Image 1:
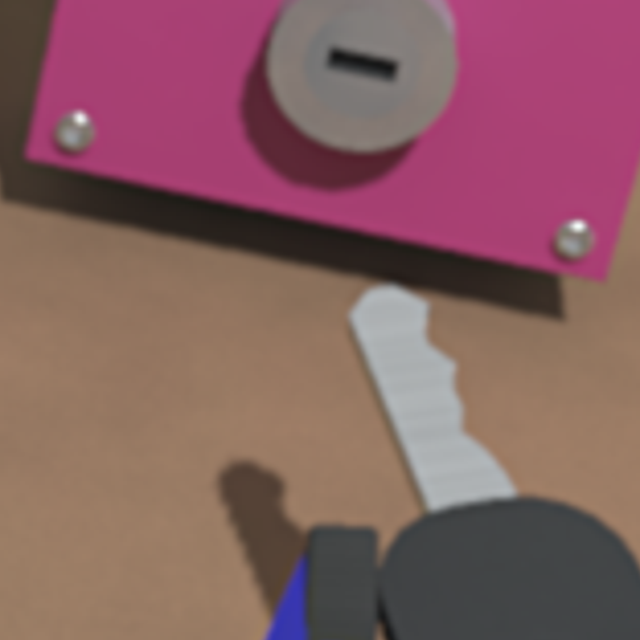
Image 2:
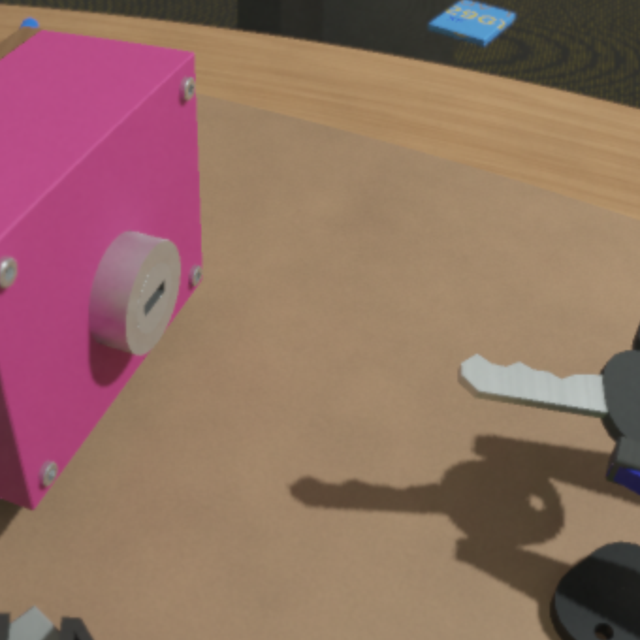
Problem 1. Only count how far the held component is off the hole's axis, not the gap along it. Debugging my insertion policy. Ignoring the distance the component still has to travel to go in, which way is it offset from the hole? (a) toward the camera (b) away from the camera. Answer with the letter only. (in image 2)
b
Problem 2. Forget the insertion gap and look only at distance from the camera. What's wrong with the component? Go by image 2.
Too far from the camera.
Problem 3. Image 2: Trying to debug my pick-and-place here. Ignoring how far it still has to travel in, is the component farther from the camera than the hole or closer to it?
Farther
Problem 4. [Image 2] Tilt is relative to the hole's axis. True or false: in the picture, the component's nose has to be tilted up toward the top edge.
True
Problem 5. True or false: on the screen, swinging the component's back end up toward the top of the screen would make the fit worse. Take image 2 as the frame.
True
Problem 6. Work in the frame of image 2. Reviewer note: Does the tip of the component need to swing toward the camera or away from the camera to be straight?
The tip needs to swing 20° away from the camera.
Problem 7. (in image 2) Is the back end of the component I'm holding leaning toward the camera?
No.
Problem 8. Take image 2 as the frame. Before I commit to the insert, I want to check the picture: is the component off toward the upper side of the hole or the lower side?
It's off toward the upper side in the picture.
